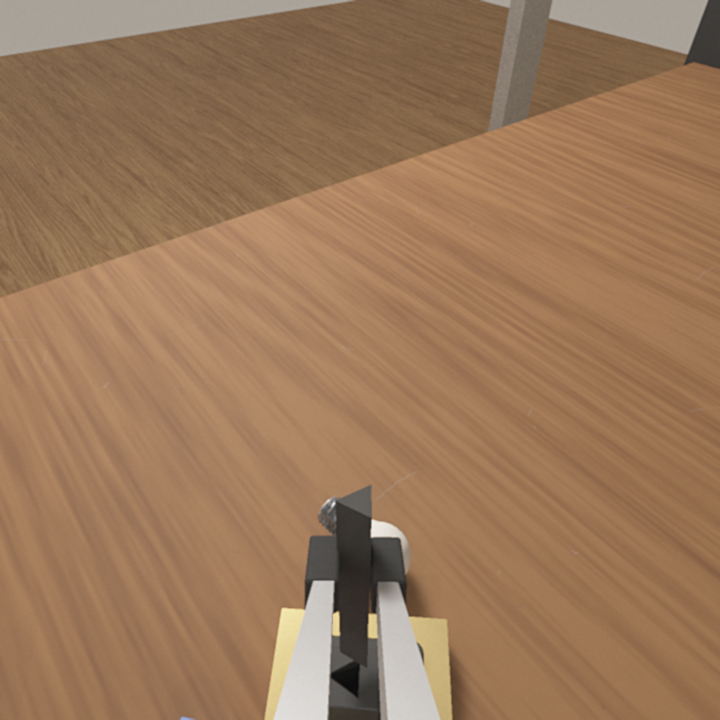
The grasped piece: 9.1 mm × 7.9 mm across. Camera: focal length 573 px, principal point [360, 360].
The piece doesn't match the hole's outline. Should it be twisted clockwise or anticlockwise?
clockwise
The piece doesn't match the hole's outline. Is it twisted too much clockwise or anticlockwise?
anticlockwise
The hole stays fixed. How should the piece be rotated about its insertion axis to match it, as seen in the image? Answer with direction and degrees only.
clockwise 3.2 degrees
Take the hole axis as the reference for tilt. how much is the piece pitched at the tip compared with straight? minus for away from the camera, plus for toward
+5.7°
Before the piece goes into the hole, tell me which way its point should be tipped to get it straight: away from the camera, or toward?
Away
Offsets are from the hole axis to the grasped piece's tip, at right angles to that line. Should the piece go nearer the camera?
Yes
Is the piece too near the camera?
No
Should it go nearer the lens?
Yes
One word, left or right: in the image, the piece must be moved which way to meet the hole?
left
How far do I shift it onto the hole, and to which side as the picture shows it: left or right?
2.5 mm to the left
